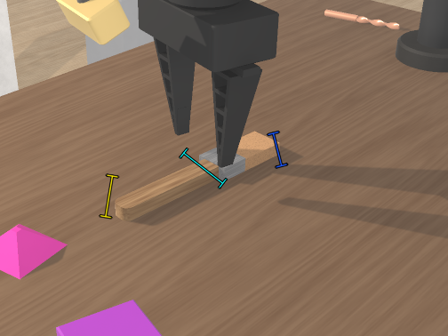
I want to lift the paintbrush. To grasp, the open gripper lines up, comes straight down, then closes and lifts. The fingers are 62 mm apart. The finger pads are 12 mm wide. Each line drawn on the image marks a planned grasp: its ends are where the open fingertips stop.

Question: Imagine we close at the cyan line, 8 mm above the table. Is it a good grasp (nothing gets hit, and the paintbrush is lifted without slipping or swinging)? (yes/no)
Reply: yes
